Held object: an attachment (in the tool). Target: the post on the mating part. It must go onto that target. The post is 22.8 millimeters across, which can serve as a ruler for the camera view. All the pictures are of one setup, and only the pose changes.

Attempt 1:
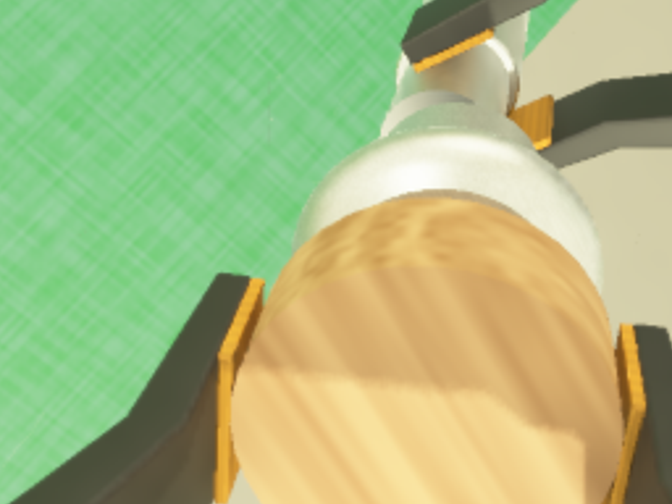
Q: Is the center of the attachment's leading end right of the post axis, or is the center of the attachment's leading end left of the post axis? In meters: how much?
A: 0.0048 m right
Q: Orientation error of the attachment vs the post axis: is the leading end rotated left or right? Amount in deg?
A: 2 deg left
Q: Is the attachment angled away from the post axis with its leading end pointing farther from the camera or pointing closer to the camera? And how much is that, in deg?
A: 1 deg farther

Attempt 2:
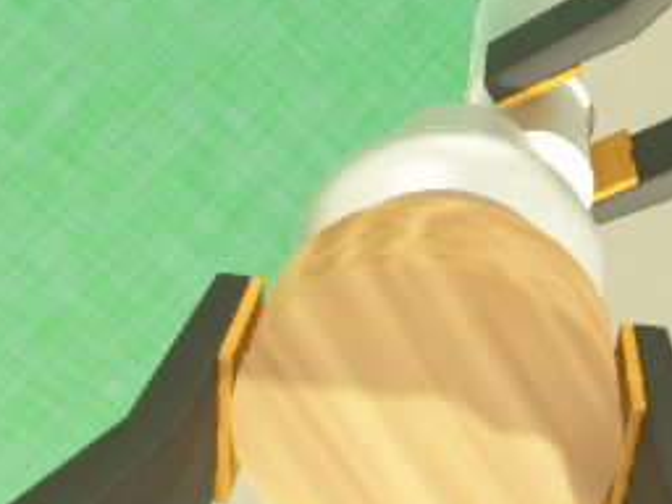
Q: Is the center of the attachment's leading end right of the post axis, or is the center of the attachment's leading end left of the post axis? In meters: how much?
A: 0.0128 m left
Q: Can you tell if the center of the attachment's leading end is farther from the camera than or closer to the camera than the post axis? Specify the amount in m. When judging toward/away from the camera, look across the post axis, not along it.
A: 0.0013 m closer
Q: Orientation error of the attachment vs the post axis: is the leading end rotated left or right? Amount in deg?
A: 0 deg
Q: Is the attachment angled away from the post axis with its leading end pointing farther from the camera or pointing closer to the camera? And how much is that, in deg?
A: 0 deg

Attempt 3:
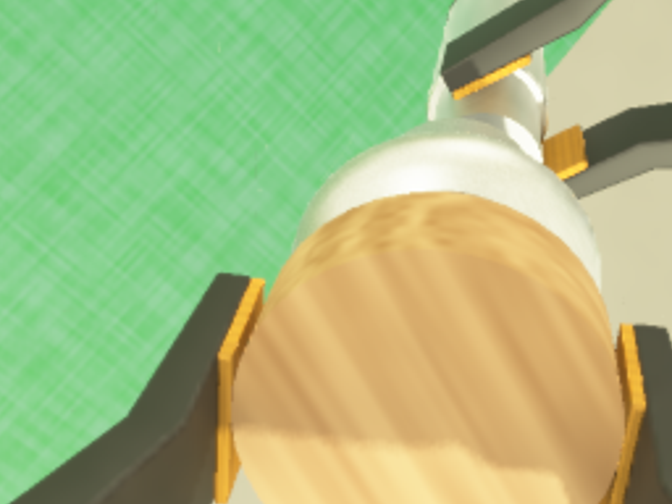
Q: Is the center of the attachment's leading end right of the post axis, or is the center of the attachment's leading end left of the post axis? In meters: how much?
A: 0.0045 m left
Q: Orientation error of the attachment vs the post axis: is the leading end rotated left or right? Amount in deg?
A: 0 deg
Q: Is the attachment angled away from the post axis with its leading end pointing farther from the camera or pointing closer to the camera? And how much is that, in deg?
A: 0 deg
